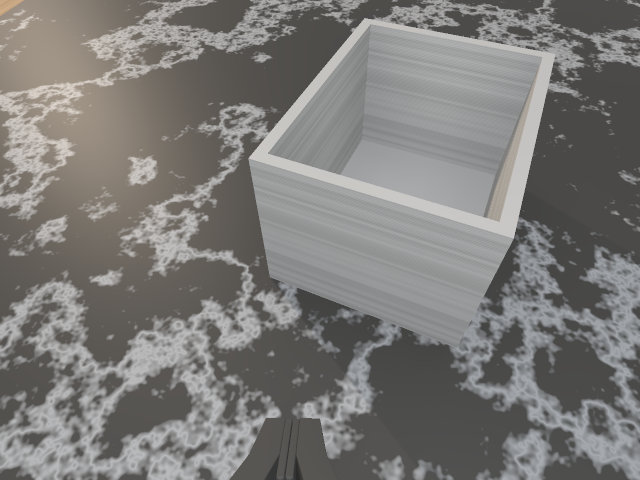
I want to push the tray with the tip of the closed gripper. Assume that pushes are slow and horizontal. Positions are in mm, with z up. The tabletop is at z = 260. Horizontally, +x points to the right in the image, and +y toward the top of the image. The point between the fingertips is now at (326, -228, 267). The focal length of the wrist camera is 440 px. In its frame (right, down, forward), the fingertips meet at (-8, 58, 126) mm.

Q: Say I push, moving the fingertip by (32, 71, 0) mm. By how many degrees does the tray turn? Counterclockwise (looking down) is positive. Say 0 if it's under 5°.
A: 0
